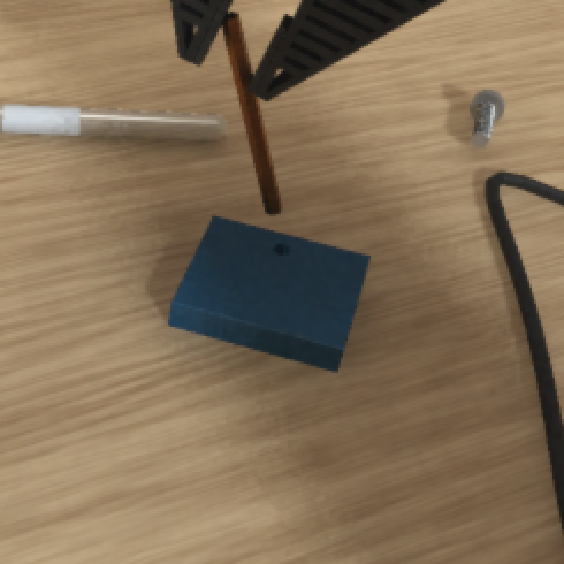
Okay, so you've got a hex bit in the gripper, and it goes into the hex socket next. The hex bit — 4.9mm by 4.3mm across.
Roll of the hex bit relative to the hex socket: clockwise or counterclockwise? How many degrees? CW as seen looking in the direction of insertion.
Can't tell exactly from this view: somewhere between 26.0° clockwise and 25.0° counterclockwise. A closer look or another angle would help.
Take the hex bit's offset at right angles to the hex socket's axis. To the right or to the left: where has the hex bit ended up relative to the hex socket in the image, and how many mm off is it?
To the left, 4 mm
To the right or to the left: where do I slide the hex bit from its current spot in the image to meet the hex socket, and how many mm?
To the right, 4 mm
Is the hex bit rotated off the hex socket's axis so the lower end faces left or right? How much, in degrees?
19.0° right
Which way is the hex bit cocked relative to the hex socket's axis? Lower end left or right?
right
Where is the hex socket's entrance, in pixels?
x=281, y=249
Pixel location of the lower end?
x=274, y=211
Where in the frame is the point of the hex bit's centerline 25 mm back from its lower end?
x=256, y=134
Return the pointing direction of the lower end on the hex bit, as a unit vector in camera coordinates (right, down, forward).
[0.25, 0.75, 0.61]
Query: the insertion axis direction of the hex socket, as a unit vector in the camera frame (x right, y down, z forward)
[-0.09, 0.76, 0.65]
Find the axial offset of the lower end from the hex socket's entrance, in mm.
11
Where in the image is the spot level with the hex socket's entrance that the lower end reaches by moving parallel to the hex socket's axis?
x=268, y=243
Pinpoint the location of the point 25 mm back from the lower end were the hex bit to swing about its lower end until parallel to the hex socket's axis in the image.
x=288, y=133
